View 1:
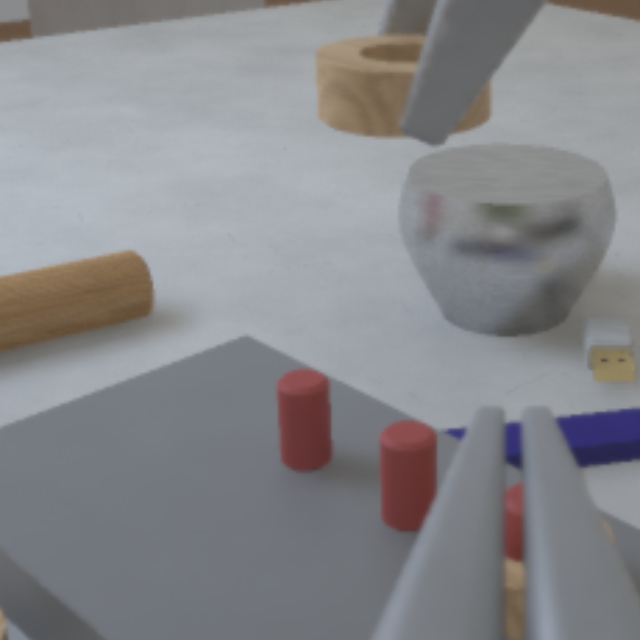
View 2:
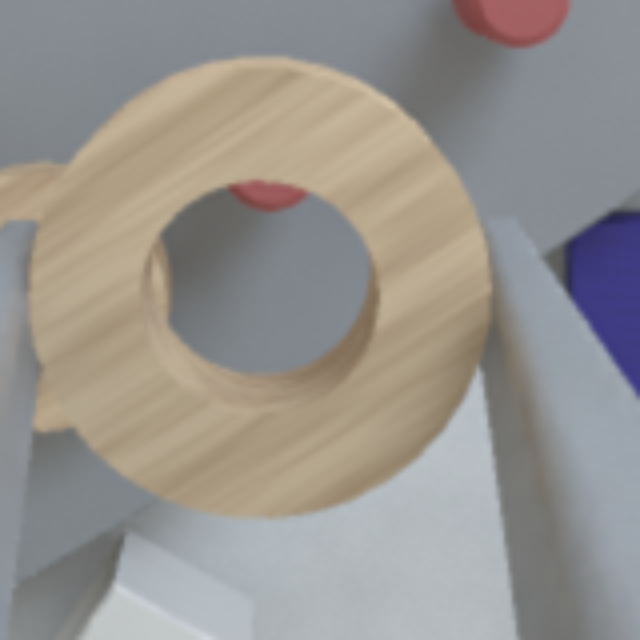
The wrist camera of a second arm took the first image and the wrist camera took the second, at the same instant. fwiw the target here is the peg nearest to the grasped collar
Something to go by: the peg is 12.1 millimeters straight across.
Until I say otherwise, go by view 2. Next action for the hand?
It's lined up and straight, so slide it straight on.

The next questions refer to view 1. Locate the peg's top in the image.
(408, 431)

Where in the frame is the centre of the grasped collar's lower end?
(404, 114)

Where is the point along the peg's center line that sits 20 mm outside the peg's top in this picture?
(407, 346)

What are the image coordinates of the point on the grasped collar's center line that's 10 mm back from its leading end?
(404, 62)

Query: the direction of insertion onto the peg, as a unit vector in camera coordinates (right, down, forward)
[-0.02, 0.93, 0.37]

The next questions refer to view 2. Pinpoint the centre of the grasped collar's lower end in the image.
(260, 268)

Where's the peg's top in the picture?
(271, 161)

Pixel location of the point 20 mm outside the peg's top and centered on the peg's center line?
(272, 184)

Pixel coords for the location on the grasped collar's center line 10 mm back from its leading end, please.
(259, 293)

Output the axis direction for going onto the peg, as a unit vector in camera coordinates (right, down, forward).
[0.01, -0.03, 1.00]

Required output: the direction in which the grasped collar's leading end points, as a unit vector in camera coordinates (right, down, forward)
[0.01, -0.03, 1.00]

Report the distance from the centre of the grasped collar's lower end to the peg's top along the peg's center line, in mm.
69 mm

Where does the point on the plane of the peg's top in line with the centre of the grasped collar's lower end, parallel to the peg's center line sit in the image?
(260, 160)

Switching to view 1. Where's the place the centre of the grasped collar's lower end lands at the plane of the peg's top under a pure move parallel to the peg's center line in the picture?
(408, 434)
